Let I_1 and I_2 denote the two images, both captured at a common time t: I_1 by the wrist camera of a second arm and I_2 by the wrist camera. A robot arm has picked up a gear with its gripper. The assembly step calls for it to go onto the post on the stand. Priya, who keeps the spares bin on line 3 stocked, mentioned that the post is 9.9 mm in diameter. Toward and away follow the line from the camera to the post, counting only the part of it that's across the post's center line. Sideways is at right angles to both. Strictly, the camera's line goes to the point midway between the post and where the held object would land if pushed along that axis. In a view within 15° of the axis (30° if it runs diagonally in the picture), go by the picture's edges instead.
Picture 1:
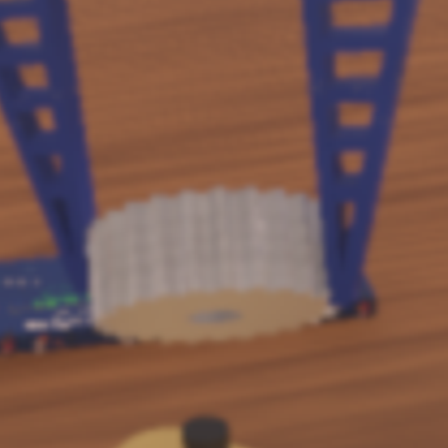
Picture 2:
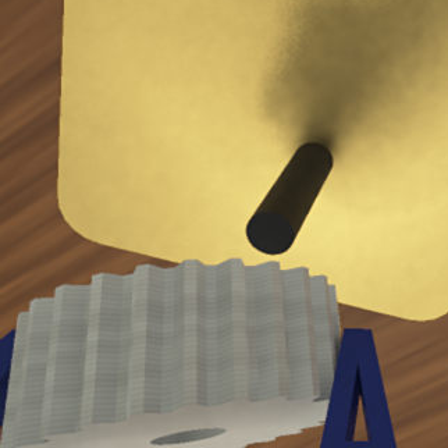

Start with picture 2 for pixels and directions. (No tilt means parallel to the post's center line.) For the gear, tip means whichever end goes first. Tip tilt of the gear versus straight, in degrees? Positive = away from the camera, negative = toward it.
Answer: -26°
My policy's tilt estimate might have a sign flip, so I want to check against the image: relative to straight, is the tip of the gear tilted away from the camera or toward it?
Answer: The tip is tilted toward the camera.
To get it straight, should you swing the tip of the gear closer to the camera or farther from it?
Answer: farther
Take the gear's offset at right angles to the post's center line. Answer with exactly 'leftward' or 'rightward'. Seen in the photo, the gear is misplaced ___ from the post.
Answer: leftward
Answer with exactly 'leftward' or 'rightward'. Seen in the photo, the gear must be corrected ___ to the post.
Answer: rightward
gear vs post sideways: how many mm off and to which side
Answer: 4 mm, left
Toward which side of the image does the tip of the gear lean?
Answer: Left
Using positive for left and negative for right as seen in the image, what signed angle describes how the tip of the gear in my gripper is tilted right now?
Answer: 32°
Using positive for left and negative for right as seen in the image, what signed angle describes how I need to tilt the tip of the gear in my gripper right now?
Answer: -32°
